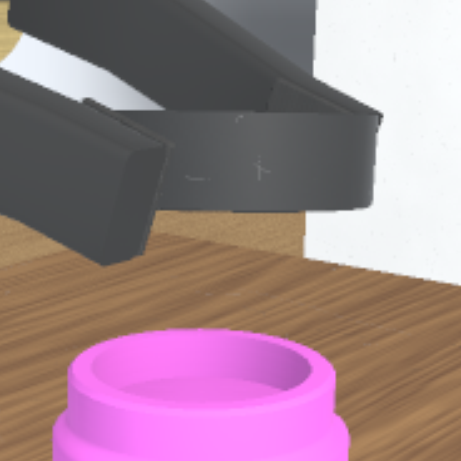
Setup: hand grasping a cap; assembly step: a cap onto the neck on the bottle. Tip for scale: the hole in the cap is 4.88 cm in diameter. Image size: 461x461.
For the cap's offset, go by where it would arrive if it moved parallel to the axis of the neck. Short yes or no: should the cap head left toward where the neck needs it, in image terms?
Yes
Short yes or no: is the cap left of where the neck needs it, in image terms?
No
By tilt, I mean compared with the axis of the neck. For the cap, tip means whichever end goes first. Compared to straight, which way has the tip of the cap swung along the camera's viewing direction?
Toward the camera
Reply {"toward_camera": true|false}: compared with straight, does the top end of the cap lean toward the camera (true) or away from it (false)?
{"toward_camera": false}
